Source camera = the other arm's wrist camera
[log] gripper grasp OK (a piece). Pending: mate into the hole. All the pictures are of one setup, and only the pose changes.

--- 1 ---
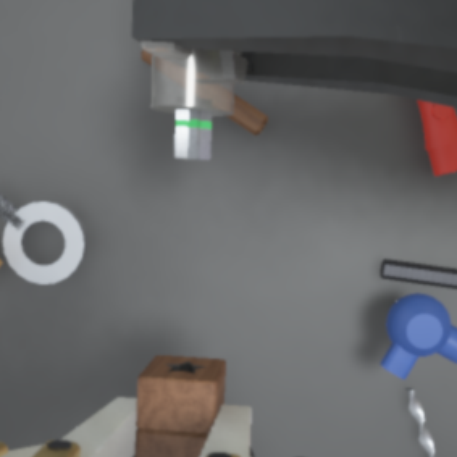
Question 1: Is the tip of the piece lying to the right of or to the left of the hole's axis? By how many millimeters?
left, 0.6 mm
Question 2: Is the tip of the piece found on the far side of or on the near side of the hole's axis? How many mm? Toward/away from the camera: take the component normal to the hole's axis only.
near side, 2.9 mm
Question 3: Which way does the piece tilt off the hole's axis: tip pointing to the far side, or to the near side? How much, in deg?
far side, 2°

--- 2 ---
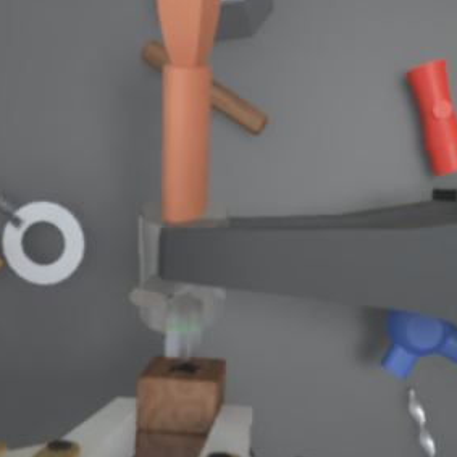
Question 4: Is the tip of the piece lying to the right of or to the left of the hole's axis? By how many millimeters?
left, 0.8 mm
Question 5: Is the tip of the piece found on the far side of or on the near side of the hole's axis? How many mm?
near side, 4.8 mm
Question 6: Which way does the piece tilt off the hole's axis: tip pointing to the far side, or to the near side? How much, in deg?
far side, 15°

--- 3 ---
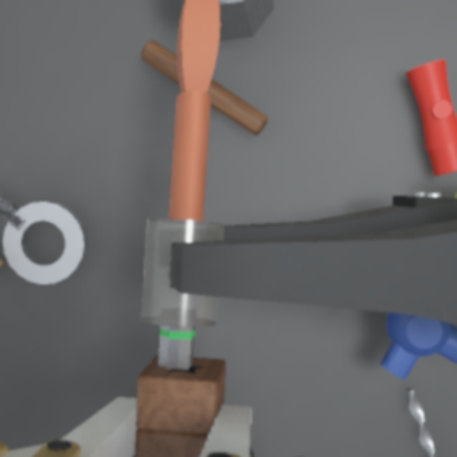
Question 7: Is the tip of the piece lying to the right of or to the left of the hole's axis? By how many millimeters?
left, 2.1 mm
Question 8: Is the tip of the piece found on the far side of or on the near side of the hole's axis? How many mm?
near side, 1.8 mm
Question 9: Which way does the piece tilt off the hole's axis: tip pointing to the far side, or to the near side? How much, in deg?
near side, 6°

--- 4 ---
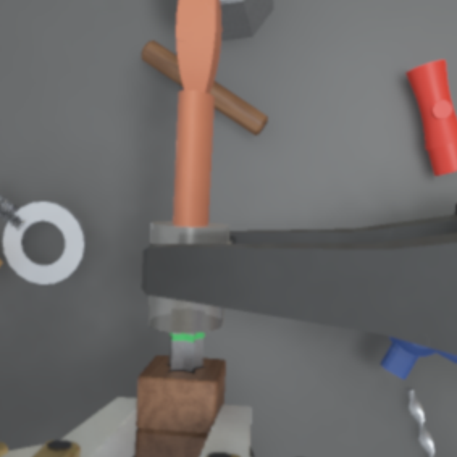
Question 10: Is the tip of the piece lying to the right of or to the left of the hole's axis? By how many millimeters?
0.0 mm
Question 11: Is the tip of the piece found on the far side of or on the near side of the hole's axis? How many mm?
0.0 mm
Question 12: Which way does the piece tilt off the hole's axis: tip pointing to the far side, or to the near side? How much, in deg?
0°

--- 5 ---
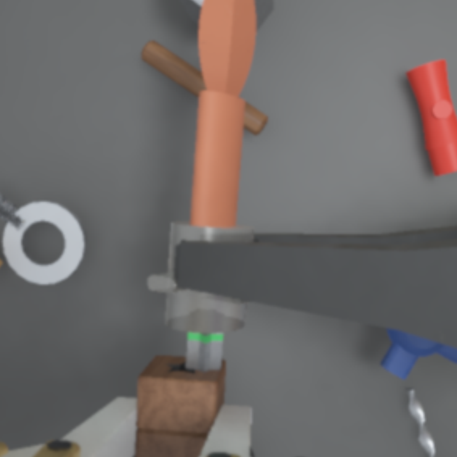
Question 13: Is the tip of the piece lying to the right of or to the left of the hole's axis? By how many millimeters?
right, 4.7 mm
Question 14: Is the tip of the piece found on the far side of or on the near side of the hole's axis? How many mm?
near side, 0.7 mm
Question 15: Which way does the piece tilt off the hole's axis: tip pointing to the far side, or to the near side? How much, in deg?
0°
